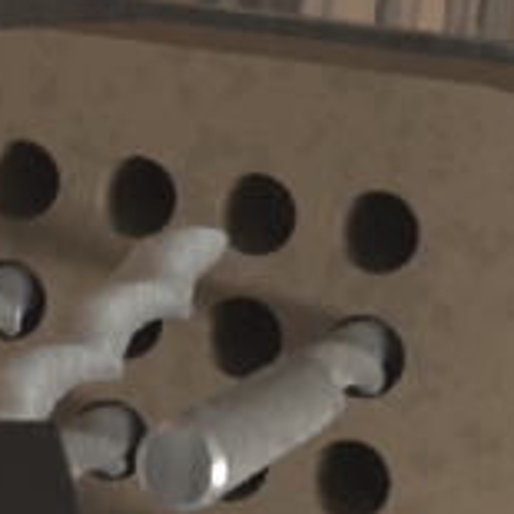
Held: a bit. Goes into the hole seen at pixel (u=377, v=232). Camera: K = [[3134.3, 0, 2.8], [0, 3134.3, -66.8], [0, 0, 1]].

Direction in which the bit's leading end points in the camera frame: [0.36, -0.16, 0.92]
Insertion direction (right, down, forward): [0.31, 0.01, 0.95]
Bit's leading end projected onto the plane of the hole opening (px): x=304, y=216
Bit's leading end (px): x=194, y=255

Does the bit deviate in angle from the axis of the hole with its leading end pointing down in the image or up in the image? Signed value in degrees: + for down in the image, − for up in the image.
-10

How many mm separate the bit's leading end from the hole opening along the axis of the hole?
Can't tell exactly from nearly end-on: about 23 to 47 mm. A side view would settle it.

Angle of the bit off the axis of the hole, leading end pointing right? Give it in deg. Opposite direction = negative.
3

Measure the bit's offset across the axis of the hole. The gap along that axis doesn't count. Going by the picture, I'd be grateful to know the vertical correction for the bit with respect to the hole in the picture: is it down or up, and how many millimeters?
Down, 1.0 mm

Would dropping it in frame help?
Yes
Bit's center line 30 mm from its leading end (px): x=32, y=393
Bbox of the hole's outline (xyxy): [336, 190, 419, 274]
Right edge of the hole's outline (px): x=419, y=233
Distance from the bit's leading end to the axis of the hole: 5.6 mm
